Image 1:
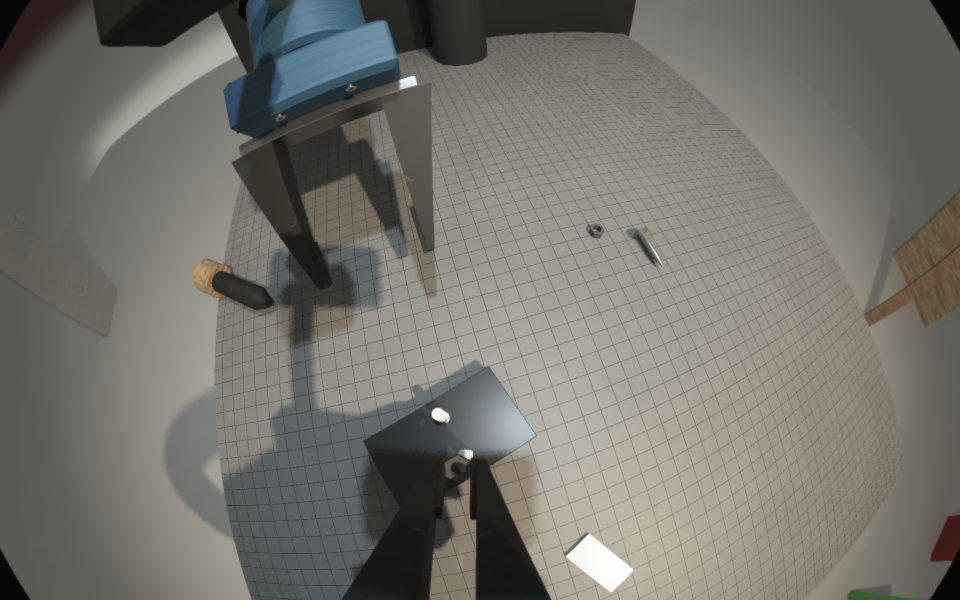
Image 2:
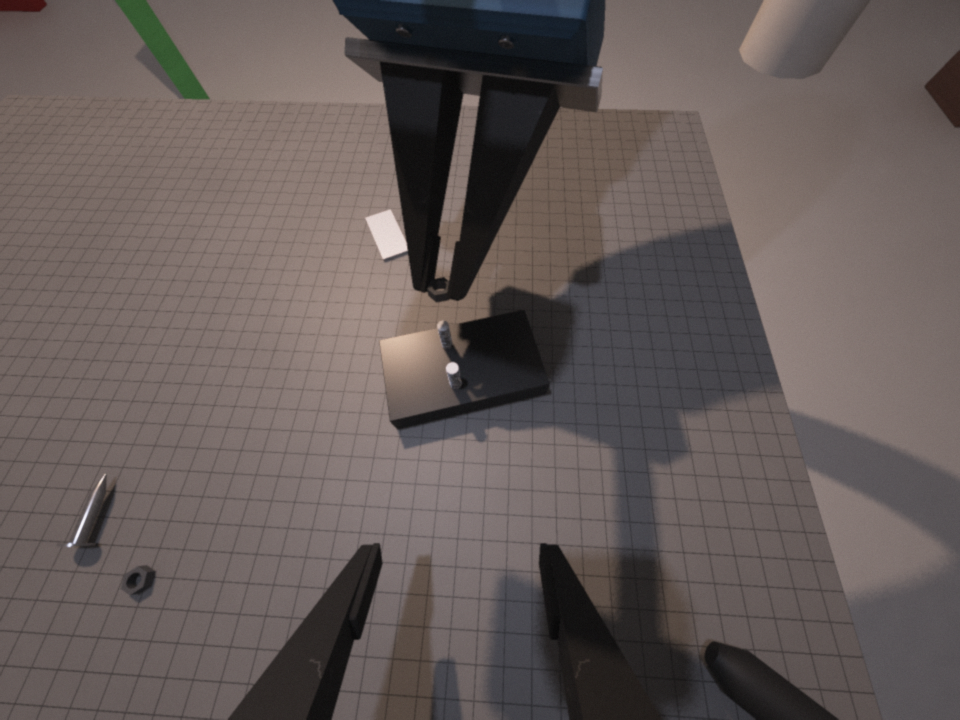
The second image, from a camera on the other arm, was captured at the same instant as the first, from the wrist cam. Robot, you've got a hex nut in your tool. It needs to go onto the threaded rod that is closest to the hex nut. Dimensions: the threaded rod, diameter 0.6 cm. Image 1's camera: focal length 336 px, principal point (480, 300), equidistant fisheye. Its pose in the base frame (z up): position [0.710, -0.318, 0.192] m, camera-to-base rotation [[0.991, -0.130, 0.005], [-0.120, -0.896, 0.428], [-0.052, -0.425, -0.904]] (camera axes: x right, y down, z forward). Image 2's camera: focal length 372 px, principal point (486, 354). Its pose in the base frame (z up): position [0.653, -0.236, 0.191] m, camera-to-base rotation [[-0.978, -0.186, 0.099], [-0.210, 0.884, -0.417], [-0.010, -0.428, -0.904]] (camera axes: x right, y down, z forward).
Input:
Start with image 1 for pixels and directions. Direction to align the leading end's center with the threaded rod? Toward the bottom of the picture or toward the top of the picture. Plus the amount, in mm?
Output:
4.2 mm up
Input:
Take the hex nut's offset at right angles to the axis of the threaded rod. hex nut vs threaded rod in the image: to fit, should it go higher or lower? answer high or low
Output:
high
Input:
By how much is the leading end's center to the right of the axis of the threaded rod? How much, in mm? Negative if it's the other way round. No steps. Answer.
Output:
0.1
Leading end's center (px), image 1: (458, 466)
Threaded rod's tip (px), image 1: (463, 455)
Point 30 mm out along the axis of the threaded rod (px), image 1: (455, 457)
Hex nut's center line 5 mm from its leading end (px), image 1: (457, 469)
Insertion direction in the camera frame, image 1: [0.05, 0.43, 0.90]
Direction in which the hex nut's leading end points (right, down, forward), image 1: [0.00, 0.30, 0.95]
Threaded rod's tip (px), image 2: (442, 325)
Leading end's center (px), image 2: (440, 294)
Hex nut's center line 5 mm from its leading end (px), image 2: (439, 286)
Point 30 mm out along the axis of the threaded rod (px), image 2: (434, 289)
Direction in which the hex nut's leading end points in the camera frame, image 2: [0.01, 0.55, 0.83]
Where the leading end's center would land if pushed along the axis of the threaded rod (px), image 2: (445, 318)
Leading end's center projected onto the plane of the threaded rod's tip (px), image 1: (463, 464)
